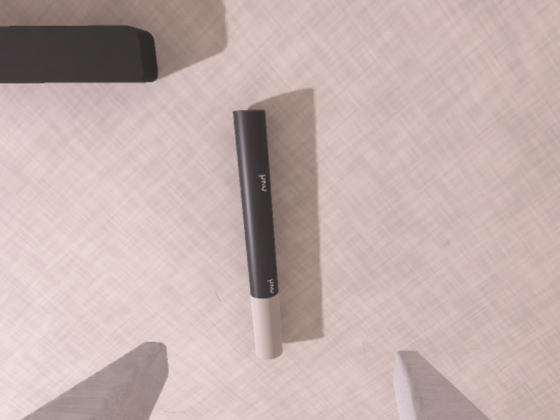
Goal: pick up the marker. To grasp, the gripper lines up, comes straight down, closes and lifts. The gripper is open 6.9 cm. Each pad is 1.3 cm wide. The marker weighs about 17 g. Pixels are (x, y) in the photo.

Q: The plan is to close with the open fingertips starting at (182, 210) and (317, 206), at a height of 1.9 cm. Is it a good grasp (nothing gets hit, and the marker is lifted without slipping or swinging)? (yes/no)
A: no
